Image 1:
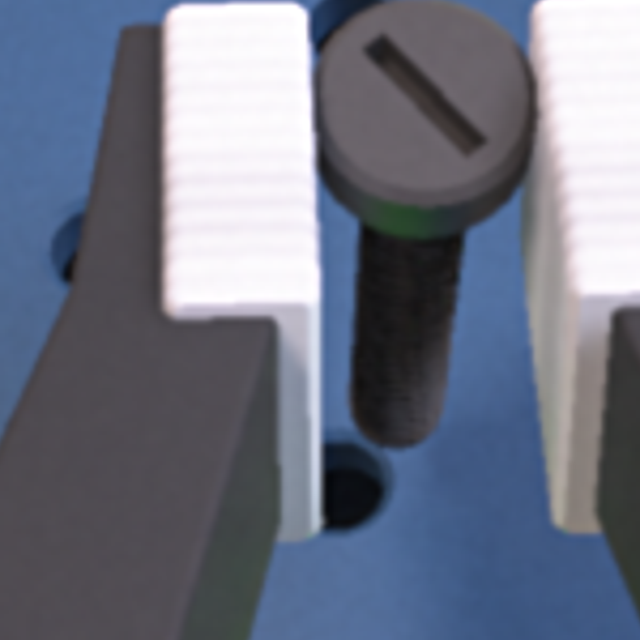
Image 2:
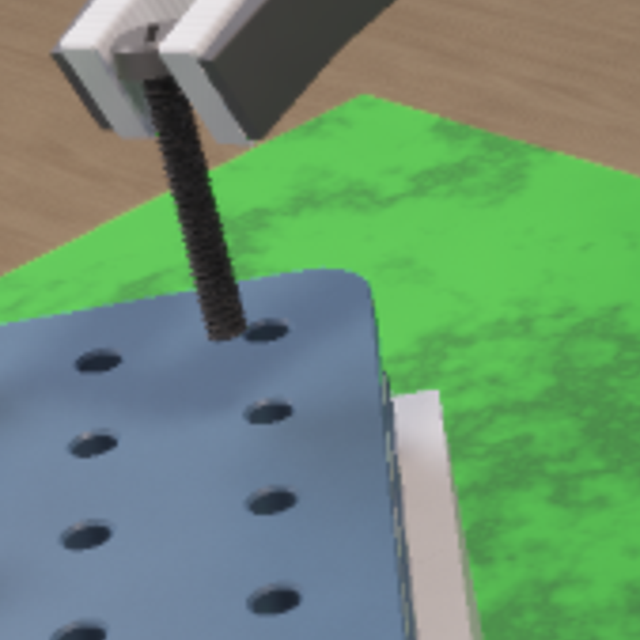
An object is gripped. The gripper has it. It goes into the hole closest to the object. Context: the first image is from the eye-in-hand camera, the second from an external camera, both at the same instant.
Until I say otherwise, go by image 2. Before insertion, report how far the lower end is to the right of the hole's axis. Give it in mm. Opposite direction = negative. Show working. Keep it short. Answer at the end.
Lower end at [227, 333], hole at [270, 410]
Gap along the axis ≈ 11.3 mm
Pushed straight in, it lands at [242, 405]
Its miss has a component of 25.7 px to the left
Scale that way ≈ 7.43 px/mm
Offset = 25.7 / 7.43 = 3.5 mm
Final answer: -3.5
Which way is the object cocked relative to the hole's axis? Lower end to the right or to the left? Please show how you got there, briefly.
Lower end at [227, 333]
30 mm back along its center line: [176, 129]
If it were straight, that would be at [187, 134]
The difference has a component of 10.0 px to the left
At about 7.66 px/mm, that's 10.0 / 7.66 = 1.3 mm
Its top leans asin(1.3 / 30) = 2° that way, so its lower end points to the right
Final answer: right
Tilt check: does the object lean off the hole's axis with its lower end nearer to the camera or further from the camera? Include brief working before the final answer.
If it were straight, the object would be seen about 63° from end-on
It's seen about 69° from end-on
Its top leans 69 - 63 = 6° further from the camera, so its lower end points nearer to the camera
Final answer: nearer
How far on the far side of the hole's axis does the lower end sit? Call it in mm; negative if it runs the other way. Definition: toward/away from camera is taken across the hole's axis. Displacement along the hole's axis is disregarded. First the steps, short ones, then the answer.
Image 2: lower end at [227, 333], hole at [270, 410]
Image 1: lower end at [395, 406], hole at [336, 482]
Let g be the gap along the axis, d the offset away from image 2's camera, and s the offset to the right in image 2
s ≈ -3.5 mm
In image 2 it looks 11.4 mm out along the axis: 0.88 g + 0.47 d = 11.4
In image 1 it looks 3.6 mm out along the axis: 0.36 g - 0.76 d - 0.54 s = 3.6
Solving: g = 11.3 mm, d = 3.1 mm
Final answer: 3.1
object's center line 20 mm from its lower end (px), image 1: [407, 281]
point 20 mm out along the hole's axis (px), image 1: [308, 362]
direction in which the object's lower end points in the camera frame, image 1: [-0.02, 0.47, 0.88]
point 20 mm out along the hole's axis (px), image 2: [243, 281]
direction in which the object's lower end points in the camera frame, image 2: [0.18, 0.94, 0.28]
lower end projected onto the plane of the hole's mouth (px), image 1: [407, 472]
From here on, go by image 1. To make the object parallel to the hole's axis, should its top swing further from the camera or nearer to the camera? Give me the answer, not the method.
further
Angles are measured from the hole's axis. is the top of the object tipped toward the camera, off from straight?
yes
